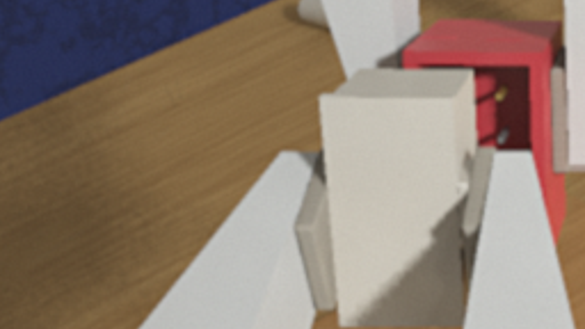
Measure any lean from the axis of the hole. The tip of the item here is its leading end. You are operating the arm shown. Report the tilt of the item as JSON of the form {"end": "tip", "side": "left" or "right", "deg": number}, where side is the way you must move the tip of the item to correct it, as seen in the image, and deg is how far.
{"end": "tip", "side": "right", "deg": 2.4}

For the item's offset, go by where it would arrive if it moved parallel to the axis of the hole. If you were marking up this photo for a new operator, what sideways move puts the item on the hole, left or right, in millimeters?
Right, 6 mm

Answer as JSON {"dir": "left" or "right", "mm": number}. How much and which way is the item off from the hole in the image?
{"dir": "left", "mm": 6}

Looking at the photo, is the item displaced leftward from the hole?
Yes
